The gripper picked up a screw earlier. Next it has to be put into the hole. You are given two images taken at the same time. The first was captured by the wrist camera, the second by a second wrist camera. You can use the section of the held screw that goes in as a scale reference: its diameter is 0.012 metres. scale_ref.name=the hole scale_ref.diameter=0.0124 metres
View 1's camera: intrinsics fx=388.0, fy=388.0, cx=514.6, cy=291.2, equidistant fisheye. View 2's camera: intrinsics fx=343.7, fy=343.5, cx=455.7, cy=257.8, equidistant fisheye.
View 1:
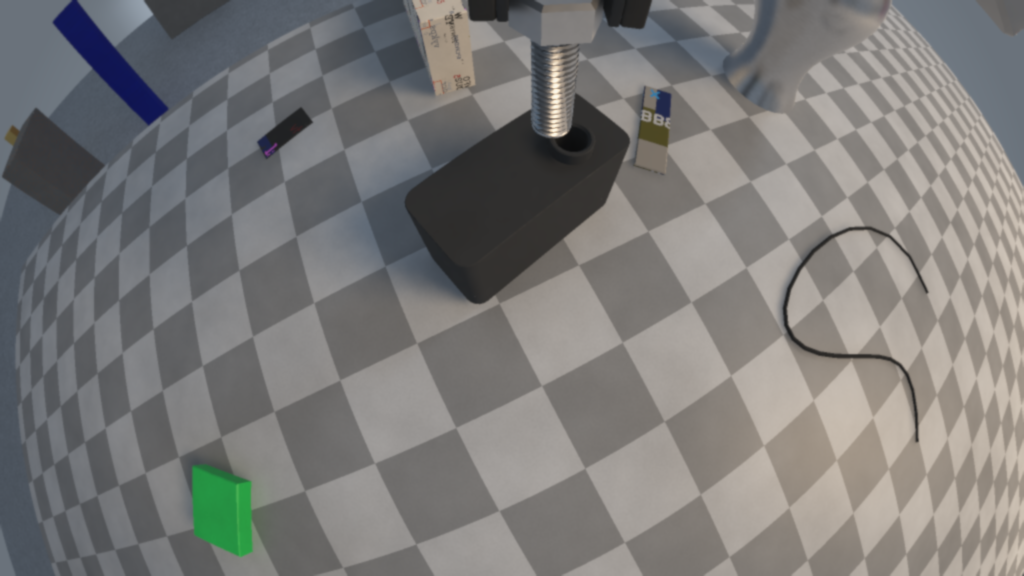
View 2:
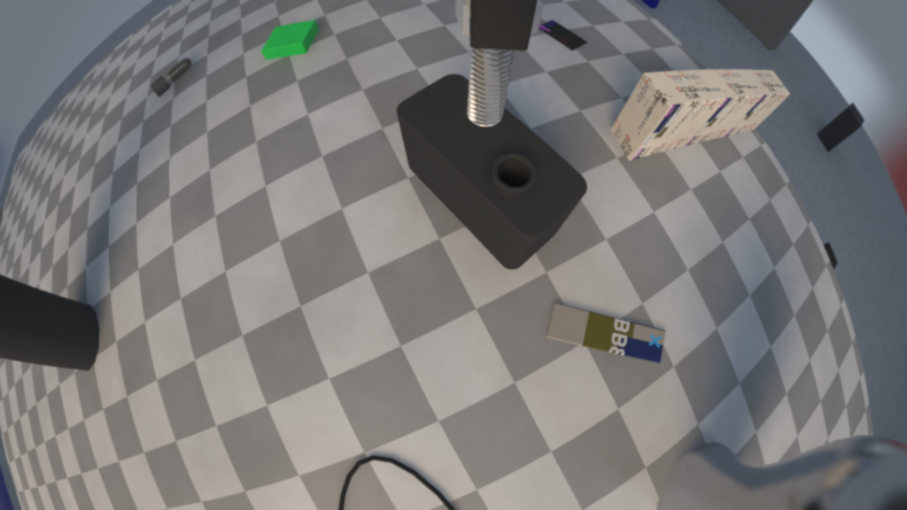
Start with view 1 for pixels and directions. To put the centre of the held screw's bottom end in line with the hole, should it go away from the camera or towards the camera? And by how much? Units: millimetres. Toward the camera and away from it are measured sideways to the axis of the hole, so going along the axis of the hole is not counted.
away, 13.7 mm
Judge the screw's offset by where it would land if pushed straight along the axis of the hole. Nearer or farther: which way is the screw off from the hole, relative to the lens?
Nearer
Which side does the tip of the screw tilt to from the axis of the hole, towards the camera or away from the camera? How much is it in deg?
towards, 0.4°
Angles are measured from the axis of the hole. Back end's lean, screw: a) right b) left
b
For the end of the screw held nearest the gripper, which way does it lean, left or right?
left
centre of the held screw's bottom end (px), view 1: (551, 124)
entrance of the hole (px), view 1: (572, 137)
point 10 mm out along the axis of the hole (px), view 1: (575, 118)
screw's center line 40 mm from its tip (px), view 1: (556, 9)
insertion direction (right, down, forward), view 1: [0.00, 0.29, 0.96]
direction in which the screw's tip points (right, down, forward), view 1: [0.04, 0.30, 0.95]
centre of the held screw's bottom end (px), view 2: (484, 114)
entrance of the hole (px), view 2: (514, 171)
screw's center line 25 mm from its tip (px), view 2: (491, 55)
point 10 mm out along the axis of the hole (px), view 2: (518, 156)
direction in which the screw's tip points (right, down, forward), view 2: [-0.01, 0.33, 0.95]
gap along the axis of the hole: 20.4 mm
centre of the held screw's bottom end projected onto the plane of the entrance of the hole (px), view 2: (480, 149)
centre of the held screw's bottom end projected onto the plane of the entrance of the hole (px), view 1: (546, 163)
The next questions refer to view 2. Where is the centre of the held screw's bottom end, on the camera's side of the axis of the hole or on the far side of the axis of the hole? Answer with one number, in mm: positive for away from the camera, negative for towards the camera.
6.8
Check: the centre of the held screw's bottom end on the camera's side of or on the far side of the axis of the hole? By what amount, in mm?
far side, 6.8 mm
